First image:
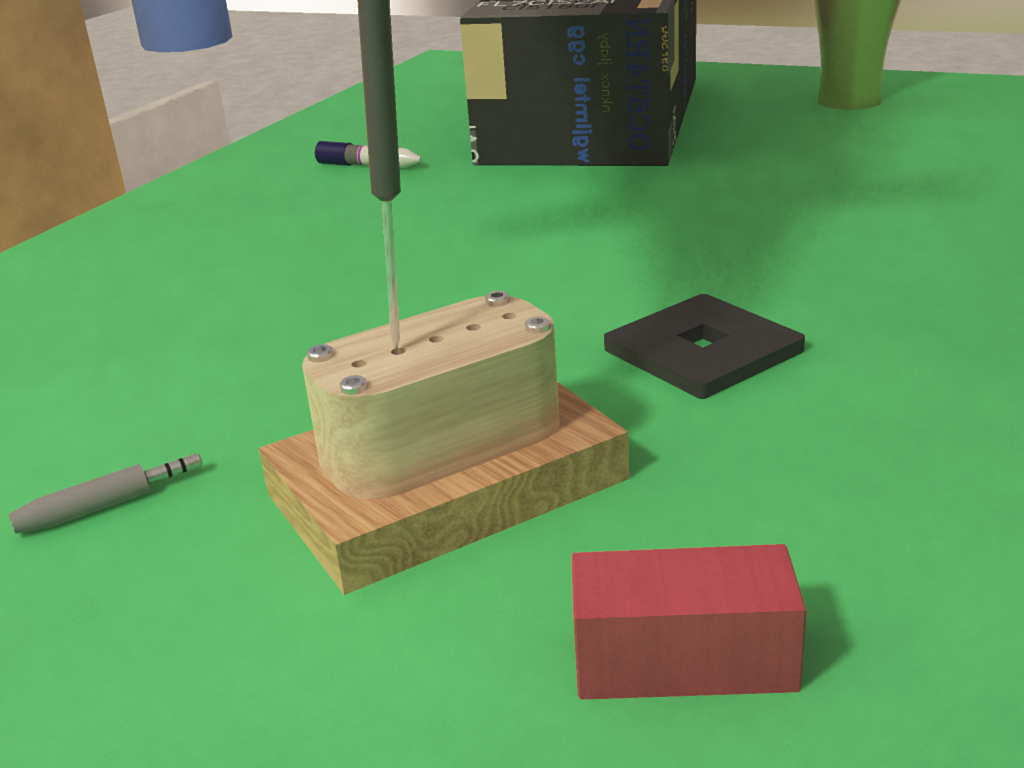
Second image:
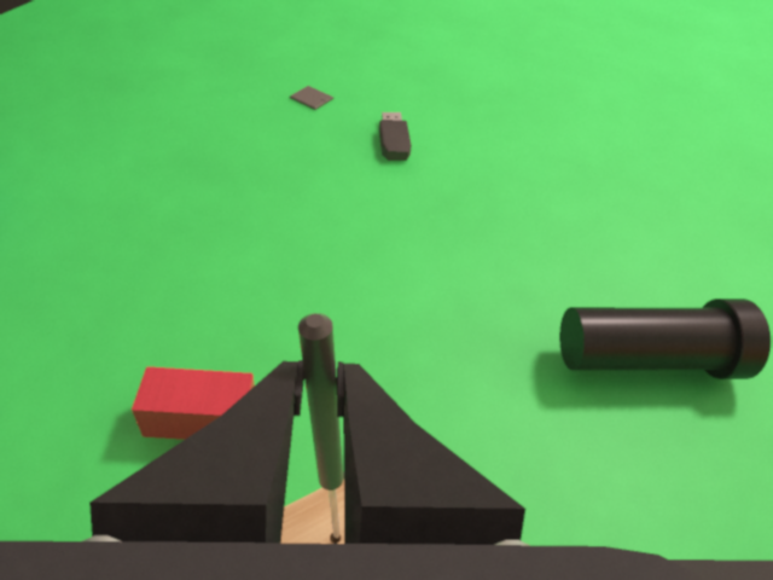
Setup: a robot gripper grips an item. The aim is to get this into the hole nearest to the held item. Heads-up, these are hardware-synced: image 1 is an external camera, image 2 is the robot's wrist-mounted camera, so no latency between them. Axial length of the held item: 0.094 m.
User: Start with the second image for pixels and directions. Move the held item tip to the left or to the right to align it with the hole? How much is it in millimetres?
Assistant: Left, 0.4 mm

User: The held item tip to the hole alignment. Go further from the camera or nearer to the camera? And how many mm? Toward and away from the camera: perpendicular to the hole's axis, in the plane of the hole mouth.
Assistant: Further, 0.2 mm

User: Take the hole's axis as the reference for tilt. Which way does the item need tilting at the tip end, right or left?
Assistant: Left

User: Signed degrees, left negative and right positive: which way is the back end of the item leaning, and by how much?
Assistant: -3°

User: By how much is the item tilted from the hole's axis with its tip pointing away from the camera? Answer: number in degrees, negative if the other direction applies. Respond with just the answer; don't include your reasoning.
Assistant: 0
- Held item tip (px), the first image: (396, 350)
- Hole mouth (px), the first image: (398, 351)
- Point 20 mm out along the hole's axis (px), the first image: (387, 265)
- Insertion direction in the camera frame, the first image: [0.07, 0.87, 0.48]
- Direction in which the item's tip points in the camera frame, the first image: [0.01, 0.88, 0.48]
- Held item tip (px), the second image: (337, 538)
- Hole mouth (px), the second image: (335, 537)
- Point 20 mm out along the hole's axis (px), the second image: (336, 506)
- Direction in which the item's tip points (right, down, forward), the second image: [-0.01, 0.68, 0.73]
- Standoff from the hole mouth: 0.2 mm
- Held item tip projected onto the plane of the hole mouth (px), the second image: (337, 538)
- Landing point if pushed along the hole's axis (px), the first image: (396, 351)
